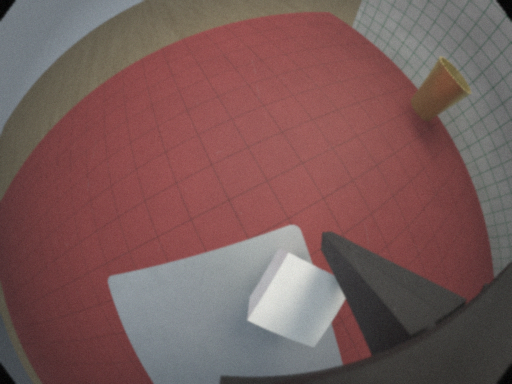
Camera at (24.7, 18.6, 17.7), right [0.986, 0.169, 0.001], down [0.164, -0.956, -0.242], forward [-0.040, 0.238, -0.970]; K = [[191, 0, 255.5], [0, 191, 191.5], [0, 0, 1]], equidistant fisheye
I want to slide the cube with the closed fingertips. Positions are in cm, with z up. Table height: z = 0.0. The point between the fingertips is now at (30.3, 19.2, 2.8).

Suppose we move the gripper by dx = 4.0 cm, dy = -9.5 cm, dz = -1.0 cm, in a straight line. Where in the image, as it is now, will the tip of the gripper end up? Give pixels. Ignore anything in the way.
(341, 339)

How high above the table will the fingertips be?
1.8 cm

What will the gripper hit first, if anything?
The cube
